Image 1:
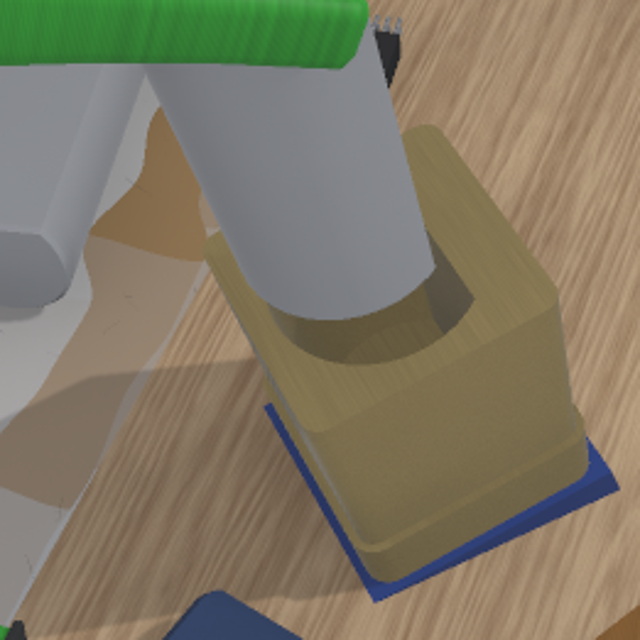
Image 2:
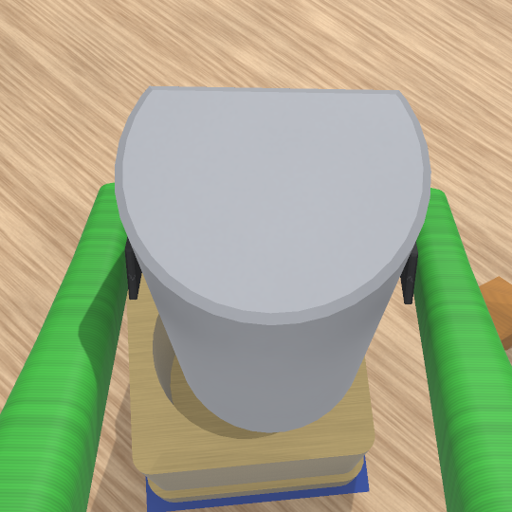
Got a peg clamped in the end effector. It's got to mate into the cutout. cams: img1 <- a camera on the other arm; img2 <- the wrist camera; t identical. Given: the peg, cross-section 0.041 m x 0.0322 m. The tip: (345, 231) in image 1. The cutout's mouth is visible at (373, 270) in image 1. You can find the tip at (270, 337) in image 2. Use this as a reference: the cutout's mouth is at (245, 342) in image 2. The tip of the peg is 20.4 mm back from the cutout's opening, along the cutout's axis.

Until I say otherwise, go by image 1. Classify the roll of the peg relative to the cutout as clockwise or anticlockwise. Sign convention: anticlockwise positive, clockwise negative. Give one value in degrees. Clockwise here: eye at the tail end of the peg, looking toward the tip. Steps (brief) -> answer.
Across its tip, its midline runs from (271, 263) to (419, 200)
Matched to the cutout, that would run from (274, 269) to (415, 194)
So it's rolled about 6° clockwise
=> -6
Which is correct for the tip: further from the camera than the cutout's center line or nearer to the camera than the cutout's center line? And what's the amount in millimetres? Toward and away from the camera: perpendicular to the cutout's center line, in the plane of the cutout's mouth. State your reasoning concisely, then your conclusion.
Image 1: tip at (345, 231), cutout at (373, 270)
Image 2: tip at (270, 337), cutout at (245, 342)
Let g be the gap along the axis, d the offset away from image 1's camera, and s the offset to the right in image 1
s ≈ -2.7 mm
In image 1 it looks 8.2 mm out along the axis: 0.63 g + 0.77 d + 0.01 s = 8.2
In image 2 it looks 5.4 mm across the axis (right is positive): -0.98 d + 0.19 s = 5.4
Solving: g = 20.4 mm, d = -6.0 mm
=> 6.0 mm nearer
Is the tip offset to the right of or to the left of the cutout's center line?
Left
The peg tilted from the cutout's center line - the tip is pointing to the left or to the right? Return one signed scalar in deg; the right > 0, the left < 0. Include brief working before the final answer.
Tip at (345, 231)
30 mm back along its center line: (303, 112)
If it were straight, that would be at (302, 113)
The difference has a component of 0.8 px to the right
At about 6.12 px/mm, that's 0.8 / 6.12 = 0.1 mm
Its tail end leans asin(0.1 / 30) = 0° that way
=> 0
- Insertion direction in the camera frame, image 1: [0.15, 0.40, 0.91]
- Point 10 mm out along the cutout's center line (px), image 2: (245, 333)
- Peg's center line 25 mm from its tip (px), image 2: (270, 310)
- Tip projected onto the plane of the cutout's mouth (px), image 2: (269, 356)
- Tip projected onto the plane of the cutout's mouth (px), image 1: (369, 297)
